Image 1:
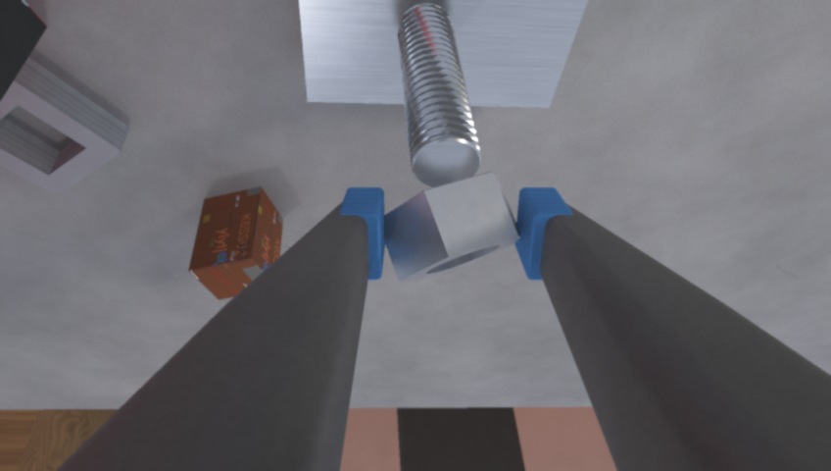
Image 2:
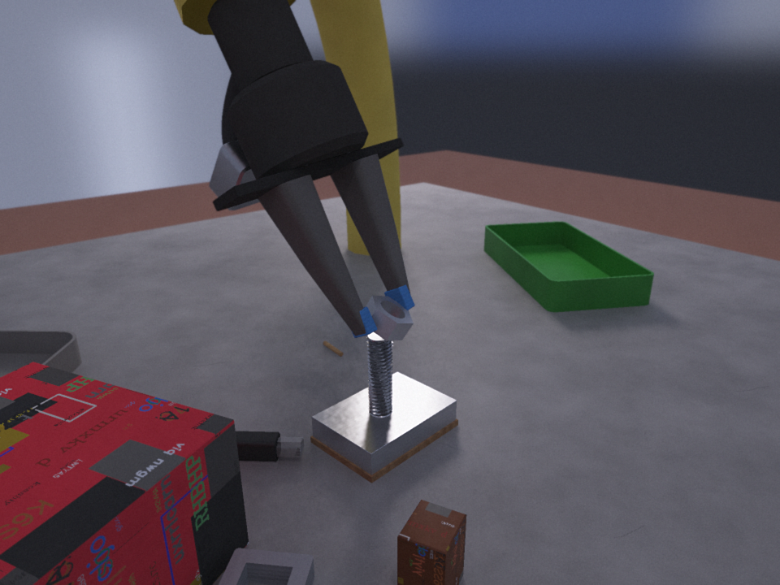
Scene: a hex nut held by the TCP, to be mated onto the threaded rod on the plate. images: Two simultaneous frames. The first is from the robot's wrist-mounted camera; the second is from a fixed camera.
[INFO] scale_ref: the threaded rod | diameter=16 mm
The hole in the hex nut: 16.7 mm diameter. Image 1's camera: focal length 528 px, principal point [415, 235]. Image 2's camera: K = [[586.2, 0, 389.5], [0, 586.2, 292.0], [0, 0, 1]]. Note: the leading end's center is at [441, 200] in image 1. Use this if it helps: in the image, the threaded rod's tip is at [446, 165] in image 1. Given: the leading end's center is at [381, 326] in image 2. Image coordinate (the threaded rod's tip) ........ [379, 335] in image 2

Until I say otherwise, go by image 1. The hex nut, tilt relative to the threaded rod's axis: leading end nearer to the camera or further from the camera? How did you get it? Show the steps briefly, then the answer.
If it were straight, the hex nut would be seen about 49° from end-on
It's seen about 78° from end-on
Its rear end leans 78 - 49 = 29° further from the camera, so its leading end points nearer to the camera
Answer: nearer

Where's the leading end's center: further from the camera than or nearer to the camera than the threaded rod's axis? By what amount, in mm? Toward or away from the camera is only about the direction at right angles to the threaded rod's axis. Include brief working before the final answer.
Image 1: leading end at [441, 200], threaded rod at [446, 165]
Image 2: leading end at [381, 326], threaded rod at [379, 335]
Let g be the gap along the axis, d the offset away from image 1's camera, and s the offset to the right in image 1
s ≈ -2.4 mm
In image 1 it looks 7.2 mm out along the axis: 0.71 g + 0.7 d + 0.01 s = 7.2
In image 2 it looks 5.1 mm out along the axis: 0.9 g - 0.23 d + 0.37 s = 5.1
Solving: g = 7.4 mm, d = 2.8 mm
Answer: further, 2.8 mm

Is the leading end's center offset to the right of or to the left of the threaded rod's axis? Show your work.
Leading end at [441, 200], threaded rod at [446, 165]
Gap along the axis ≈ 7.4 mm
Pushed straight on, it lands at [437, 176]
Its miss has a component of 10.8 px to the left
Scale that way ≈ 4.51 px/mm
Offset = 10.8 / 4.51 = 2.4 mm
Answer: left
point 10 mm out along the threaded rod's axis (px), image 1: [452, 199]
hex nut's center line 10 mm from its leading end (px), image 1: [457, 244]
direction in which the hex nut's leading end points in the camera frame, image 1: [-0.34, -0.93, 0.17]
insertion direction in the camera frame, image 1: [-0.08, -0.79, 0.61]
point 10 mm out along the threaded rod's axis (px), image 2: [379, 320]
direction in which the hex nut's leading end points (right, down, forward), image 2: [-0.50, 0.78, 0.38]
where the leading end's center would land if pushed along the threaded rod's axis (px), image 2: [381, 337]
